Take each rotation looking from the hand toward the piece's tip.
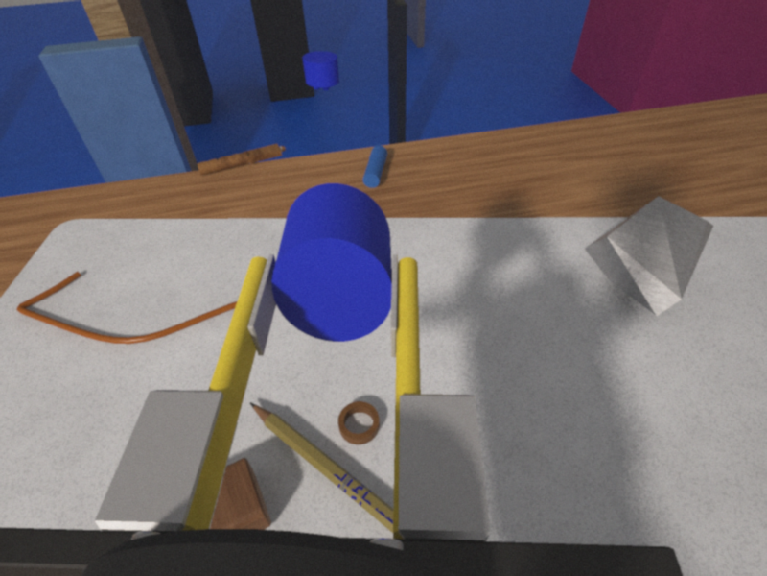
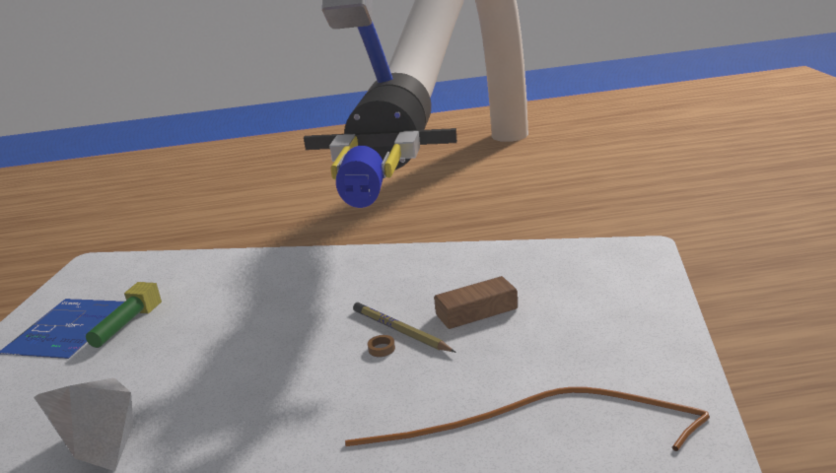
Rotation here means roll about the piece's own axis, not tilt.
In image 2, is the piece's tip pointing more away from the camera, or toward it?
toward
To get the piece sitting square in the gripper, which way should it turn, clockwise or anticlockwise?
clockwise
